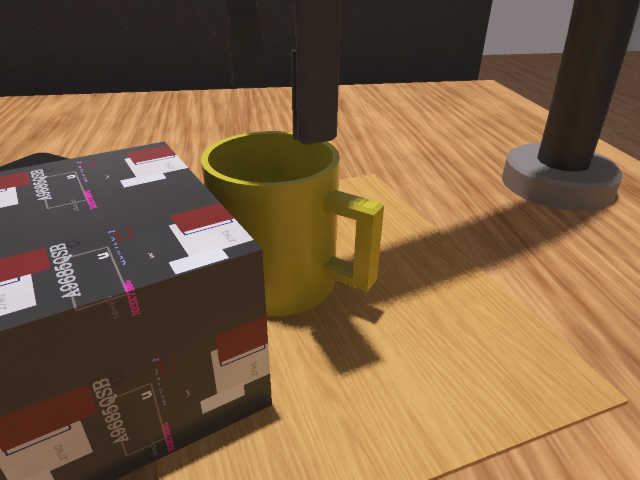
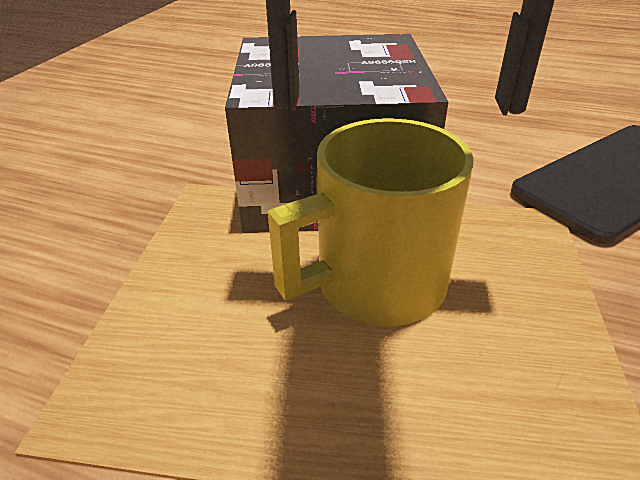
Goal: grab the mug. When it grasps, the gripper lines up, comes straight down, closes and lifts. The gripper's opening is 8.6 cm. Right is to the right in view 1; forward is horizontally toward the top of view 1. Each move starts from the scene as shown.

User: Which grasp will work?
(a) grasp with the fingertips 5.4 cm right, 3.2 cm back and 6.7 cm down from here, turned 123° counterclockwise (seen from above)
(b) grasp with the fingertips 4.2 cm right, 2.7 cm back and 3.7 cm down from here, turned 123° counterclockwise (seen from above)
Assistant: (a)

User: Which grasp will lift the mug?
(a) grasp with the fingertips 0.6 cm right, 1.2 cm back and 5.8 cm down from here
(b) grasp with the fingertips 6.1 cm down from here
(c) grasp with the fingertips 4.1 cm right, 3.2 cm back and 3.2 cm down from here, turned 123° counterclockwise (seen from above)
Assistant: (b)

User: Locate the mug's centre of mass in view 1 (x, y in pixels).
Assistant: (283, 232)
